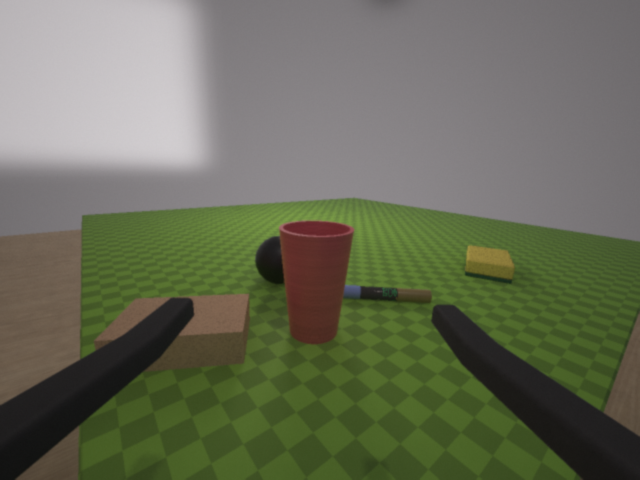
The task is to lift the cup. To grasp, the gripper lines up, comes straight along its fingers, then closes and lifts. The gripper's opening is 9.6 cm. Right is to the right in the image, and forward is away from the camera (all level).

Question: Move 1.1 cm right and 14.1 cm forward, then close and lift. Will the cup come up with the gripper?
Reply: Yes.

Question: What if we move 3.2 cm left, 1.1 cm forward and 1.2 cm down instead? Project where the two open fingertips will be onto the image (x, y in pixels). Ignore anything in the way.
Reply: [136, 317] and [349, 323]

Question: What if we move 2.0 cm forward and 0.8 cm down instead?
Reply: [212, 304] and [414, 309]

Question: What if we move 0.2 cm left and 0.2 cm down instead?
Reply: [188, 313] and [425, 319]

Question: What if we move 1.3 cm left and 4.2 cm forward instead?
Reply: [202, 269] and [379, 274]
